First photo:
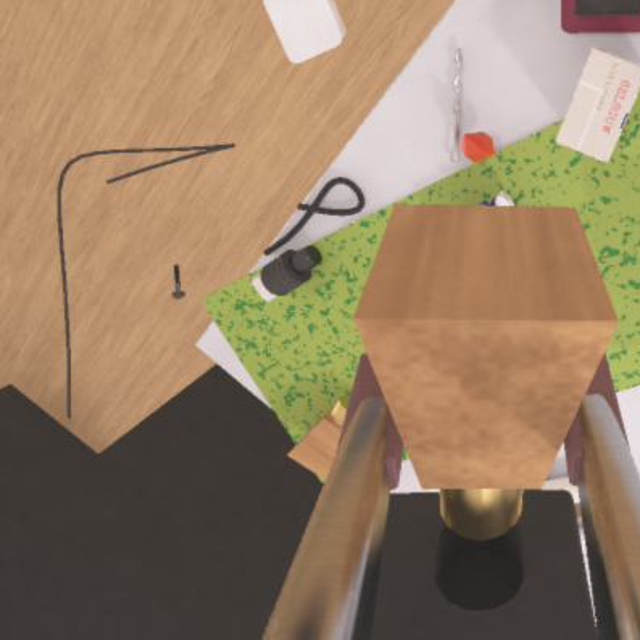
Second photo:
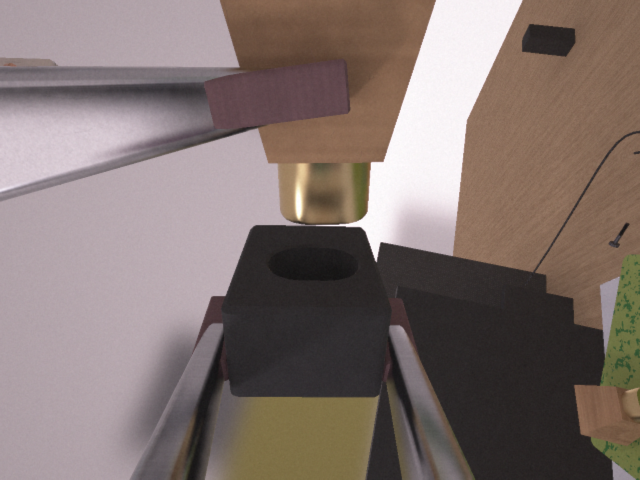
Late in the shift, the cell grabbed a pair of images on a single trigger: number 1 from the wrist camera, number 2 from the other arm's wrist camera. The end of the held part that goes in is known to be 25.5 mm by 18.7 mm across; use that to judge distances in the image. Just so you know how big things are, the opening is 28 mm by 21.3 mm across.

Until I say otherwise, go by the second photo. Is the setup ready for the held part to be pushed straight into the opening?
Not yet. Move the held part 3 mm to the left. Then guide it straight in.
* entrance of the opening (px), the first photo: [480, 552]
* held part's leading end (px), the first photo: [481, 494]
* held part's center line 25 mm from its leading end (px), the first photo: [482, 412]
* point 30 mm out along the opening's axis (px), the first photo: [479, 459]
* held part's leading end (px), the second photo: [324, 212]
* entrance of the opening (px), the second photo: [313, 260]
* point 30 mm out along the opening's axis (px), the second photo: [315, 165]
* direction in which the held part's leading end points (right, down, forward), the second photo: [0.01, 0.89, 0.46]
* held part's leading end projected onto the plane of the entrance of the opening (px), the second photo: [322, 261]
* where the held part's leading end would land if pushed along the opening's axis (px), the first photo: [481, 542]
